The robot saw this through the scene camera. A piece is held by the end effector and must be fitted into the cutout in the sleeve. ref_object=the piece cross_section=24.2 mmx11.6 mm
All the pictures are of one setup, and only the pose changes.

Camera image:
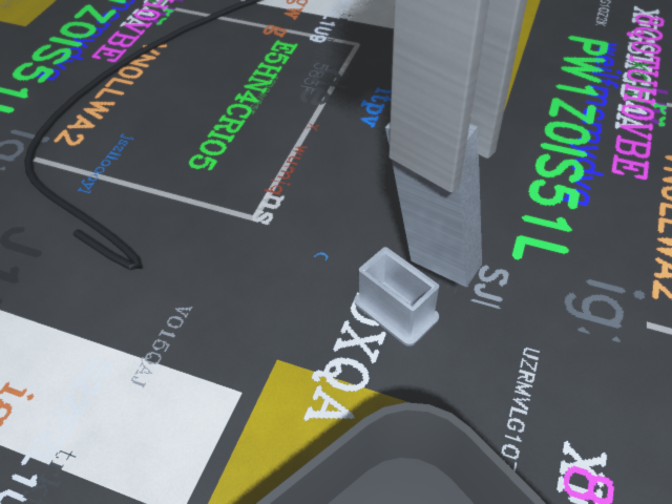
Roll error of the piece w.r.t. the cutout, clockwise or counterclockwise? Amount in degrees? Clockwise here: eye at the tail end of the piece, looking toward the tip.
counterclockwise, 8°

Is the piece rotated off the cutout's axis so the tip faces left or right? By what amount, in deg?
right, 9°

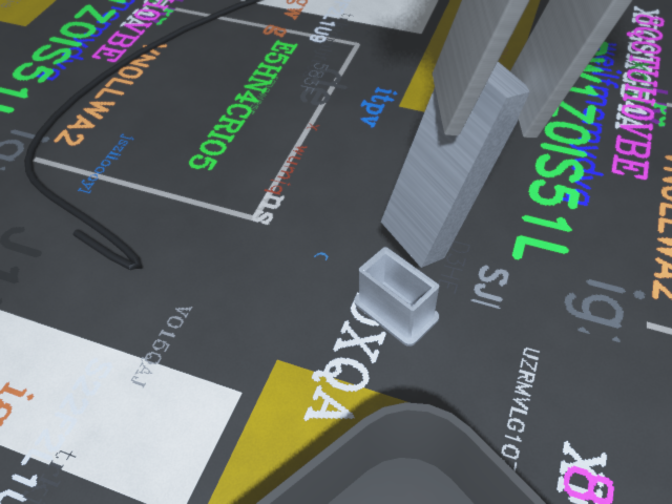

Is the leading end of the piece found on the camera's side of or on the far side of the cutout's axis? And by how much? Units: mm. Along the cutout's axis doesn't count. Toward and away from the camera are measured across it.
camera's side, 1.1 mm

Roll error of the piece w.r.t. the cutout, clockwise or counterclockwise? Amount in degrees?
clockwise, 11°

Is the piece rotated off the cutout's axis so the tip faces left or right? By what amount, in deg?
left, 14°

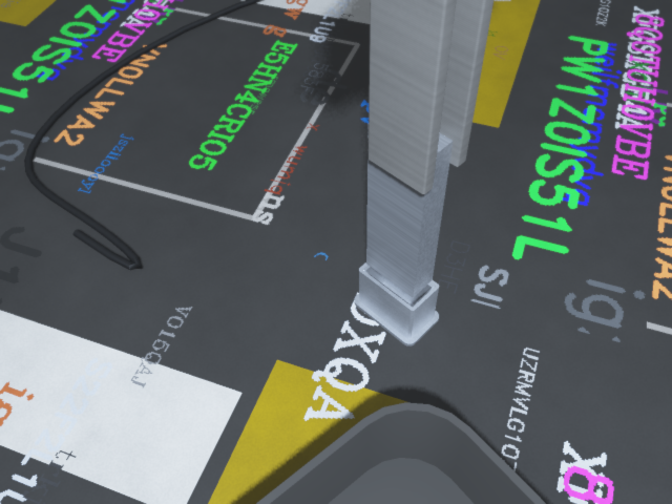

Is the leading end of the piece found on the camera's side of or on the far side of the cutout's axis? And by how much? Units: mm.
0.0 mm

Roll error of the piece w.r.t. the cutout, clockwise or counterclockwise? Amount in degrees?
0°

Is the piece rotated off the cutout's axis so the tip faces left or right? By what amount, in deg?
0°

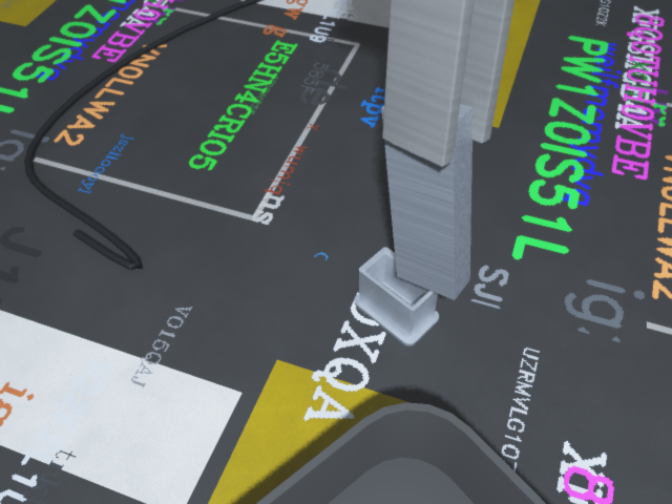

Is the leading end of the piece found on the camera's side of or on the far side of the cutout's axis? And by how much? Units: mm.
camera's side, 9.2 mm

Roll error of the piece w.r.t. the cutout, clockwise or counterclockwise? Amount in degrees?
counterclockwise, 9°

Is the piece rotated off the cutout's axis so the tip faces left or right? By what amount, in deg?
right, 7°

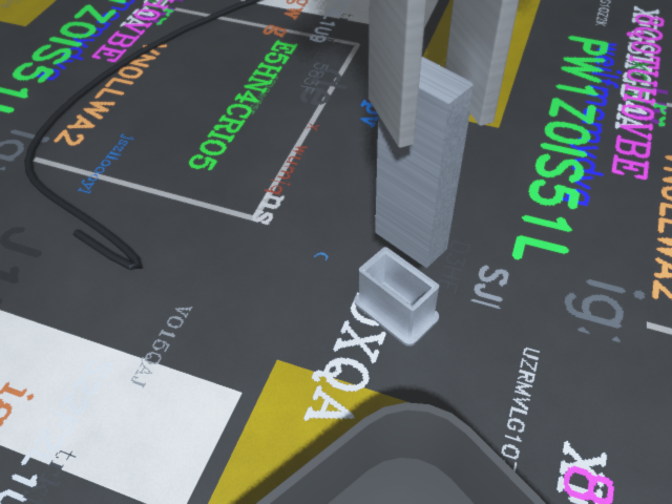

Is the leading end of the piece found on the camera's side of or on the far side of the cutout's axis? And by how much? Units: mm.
camera's side, 2.6 mm

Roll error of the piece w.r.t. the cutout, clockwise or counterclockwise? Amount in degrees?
counterclockwise, 1°

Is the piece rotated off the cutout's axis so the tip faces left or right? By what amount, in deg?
0°

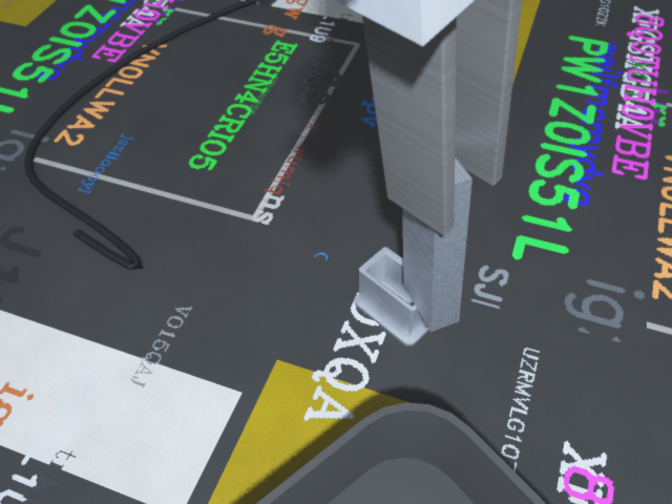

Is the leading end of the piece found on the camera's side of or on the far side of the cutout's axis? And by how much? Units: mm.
camera's side, 11.0 mm

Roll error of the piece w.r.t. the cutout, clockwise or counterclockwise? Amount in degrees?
clockwise, 25°

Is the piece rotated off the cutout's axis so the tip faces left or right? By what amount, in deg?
right, 4°
